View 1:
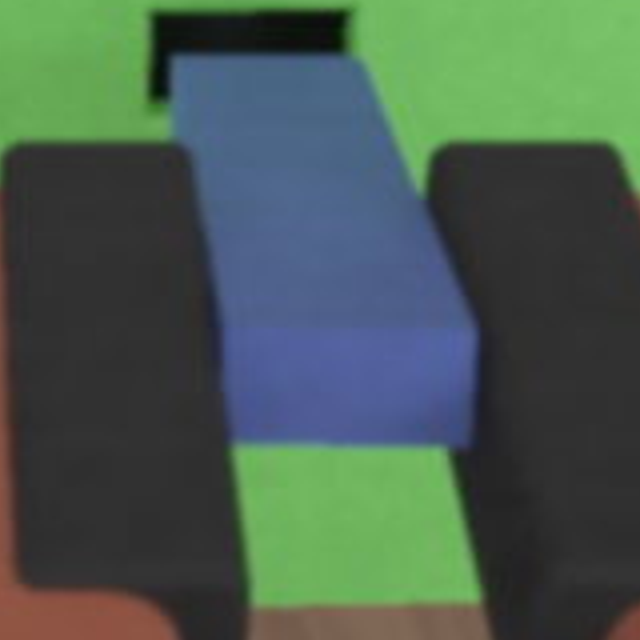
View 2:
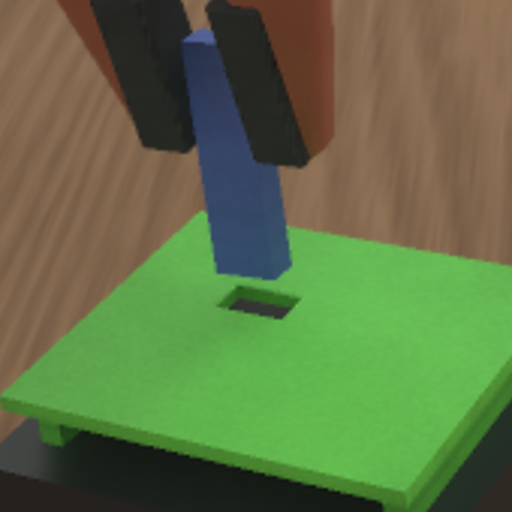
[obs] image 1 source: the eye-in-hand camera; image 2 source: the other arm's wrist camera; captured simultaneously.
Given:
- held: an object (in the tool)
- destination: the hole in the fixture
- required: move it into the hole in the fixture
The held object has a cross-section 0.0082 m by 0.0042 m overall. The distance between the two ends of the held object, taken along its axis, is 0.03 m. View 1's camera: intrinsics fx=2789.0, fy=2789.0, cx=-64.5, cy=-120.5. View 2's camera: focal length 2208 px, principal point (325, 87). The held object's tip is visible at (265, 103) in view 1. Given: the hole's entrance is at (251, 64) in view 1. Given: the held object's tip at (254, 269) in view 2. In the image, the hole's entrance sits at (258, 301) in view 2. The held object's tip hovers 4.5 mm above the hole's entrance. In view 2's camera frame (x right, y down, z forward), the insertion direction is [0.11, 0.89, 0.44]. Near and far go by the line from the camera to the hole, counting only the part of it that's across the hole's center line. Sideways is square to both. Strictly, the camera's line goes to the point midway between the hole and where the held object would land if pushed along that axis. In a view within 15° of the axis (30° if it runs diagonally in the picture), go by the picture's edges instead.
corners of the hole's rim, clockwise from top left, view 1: (150, 12), (356, 9), (351, 117), (148, 119)
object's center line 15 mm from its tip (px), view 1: (301, 226)
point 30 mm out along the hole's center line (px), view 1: (375, 389)
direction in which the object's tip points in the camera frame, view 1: [0.02, -0.24, 0.97]
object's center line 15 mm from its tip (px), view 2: (237, 155)
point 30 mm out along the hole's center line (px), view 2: (227, 80)
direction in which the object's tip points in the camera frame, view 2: [0.12, 0.93, 0.35]
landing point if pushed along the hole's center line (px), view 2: (258, 301)
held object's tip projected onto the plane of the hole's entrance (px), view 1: (251, 64)

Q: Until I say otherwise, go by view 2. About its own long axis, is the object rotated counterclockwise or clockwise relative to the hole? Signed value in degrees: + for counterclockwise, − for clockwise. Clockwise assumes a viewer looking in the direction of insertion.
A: 0

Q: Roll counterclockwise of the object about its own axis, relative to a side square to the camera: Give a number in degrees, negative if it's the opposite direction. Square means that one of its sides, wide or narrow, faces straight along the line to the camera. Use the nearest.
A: -34

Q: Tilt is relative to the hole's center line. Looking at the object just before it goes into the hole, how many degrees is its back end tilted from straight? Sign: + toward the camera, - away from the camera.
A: -6°

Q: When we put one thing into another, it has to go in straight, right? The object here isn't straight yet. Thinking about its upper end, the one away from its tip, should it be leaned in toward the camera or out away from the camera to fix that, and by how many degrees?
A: In toward the camera, 6 degrees.

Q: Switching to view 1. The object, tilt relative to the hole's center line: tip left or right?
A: right

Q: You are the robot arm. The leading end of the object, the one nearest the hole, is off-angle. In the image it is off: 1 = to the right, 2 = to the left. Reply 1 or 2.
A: 1
